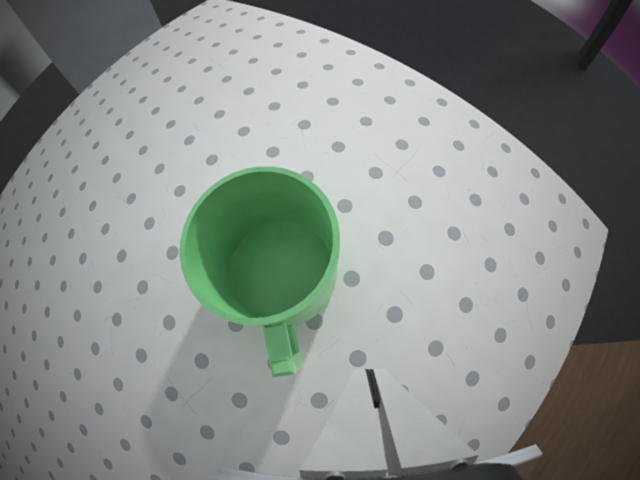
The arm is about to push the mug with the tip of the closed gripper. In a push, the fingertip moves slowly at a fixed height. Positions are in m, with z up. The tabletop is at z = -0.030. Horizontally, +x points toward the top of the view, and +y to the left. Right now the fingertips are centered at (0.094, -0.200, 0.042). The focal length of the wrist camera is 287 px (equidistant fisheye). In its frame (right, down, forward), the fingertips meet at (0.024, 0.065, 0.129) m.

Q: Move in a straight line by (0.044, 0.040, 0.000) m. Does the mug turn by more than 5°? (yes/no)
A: no

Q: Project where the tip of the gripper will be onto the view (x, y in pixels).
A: (287, 286)

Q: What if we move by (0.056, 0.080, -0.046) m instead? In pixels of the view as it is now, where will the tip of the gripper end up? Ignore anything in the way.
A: (240, 278)

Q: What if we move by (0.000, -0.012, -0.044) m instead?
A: (378, 362)

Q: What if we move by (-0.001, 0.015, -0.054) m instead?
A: (335, 363)

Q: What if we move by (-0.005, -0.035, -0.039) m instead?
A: (415, 368)
